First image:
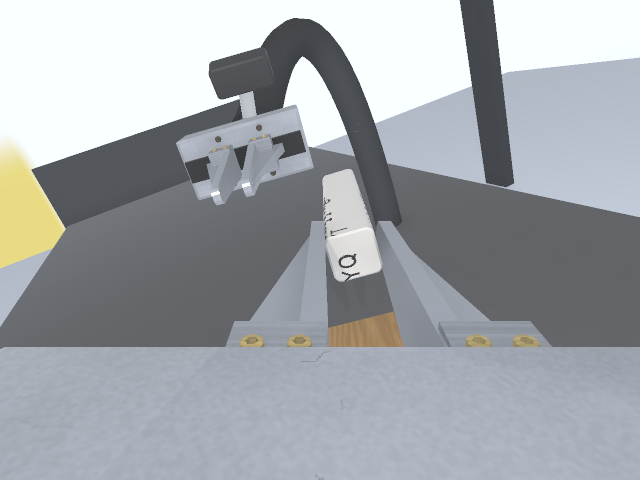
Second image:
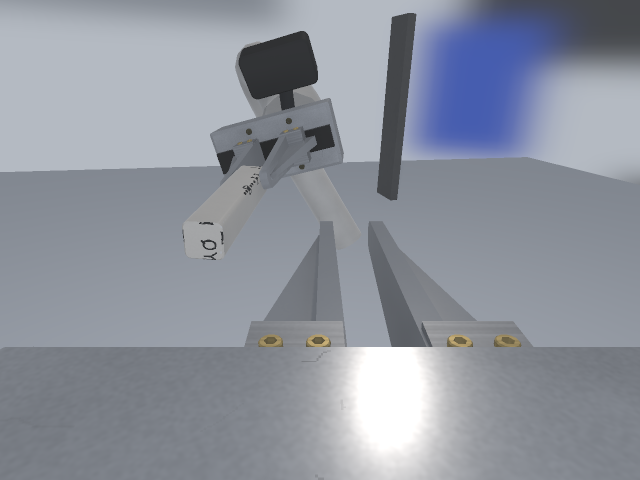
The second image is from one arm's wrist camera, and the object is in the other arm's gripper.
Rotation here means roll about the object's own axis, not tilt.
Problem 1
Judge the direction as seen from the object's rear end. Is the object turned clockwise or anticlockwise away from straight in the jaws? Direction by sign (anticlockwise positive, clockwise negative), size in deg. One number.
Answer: 17

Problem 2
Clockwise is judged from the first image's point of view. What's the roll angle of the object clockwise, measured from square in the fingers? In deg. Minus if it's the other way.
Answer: -17

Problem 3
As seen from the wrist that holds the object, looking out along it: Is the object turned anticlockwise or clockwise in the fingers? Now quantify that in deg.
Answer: 17° anticlockwise

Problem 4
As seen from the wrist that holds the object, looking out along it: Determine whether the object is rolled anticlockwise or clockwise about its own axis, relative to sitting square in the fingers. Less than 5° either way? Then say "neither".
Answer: anticlockwise
